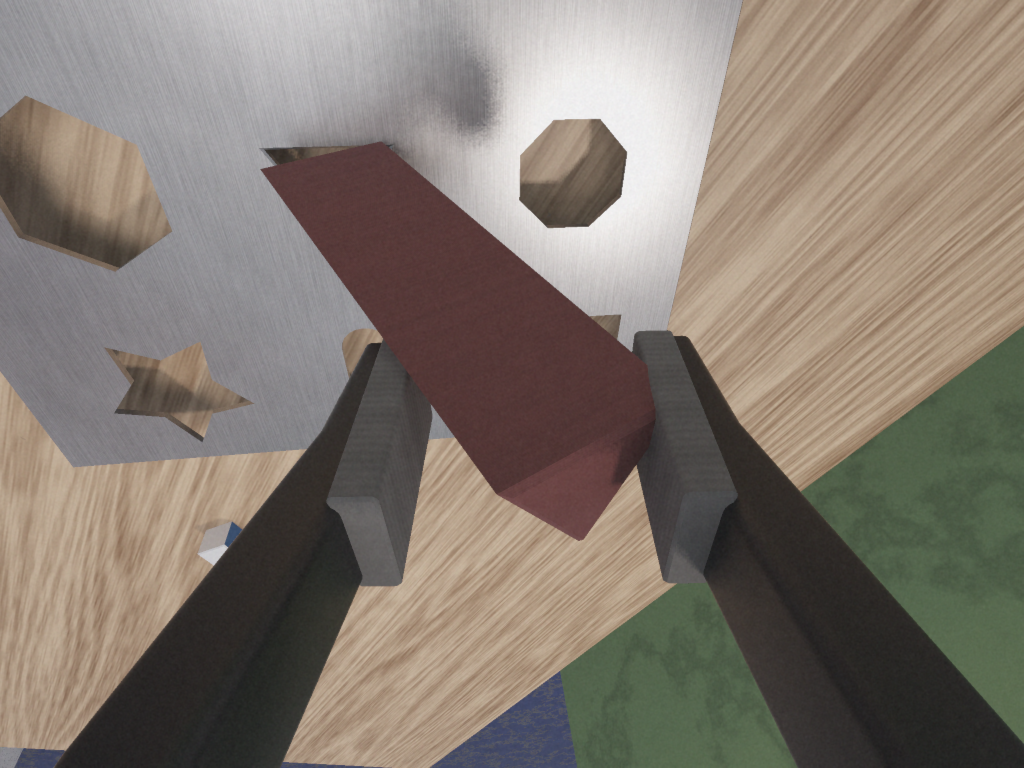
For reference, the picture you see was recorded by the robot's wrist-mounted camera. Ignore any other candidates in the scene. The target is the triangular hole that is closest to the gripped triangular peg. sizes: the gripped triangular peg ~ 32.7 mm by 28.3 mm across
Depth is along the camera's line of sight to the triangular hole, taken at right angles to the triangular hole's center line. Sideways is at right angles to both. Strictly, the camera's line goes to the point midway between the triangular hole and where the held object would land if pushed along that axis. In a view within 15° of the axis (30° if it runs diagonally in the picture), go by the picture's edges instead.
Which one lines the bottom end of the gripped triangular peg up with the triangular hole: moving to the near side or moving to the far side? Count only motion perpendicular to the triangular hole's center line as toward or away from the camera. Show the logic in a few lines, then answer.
Tip at (330, 187), triangular hole at (334, 184)
Gap along the axis ≈ 6.9 mm
Pushed straight in, it lands at (333, 178)
Its miss has a component of 4.7 px to the near side
Scale that way ≈ 3.32 px/mm
Offset = 4.7 / 3.32 = 1.4 mm
Final answer: Far side

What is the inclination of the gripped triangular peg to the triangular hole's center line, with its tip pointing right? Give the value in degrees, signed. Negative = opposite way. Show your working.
Tip at (330, 187)
50 mm back along its center line: (407, 274)
If it were straight, that would be at (297, 274)
The difference has a component of 103.2 px right
At about 4.93 px/mm, that's 103.2 / 4.93 = 20.9 mm
Its rear end leans asin(20.9 / 50) = 25° that way, so its tip points left
Final answer: -25

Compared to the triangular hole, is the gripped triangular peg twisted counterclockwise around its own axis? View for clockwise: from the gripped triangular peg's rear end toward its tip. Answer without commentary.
Yes

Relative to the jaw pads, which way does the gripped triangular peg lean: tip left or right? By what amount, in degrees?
Left, 33 deg
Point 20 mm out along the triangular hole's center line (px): (324, 211)
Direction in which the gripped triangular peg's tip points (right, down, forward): [-0.54, -0.60, 0.59]
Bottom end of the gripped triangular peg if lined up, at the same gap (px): (331, 193)
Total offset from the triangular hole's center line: 1.6 mm
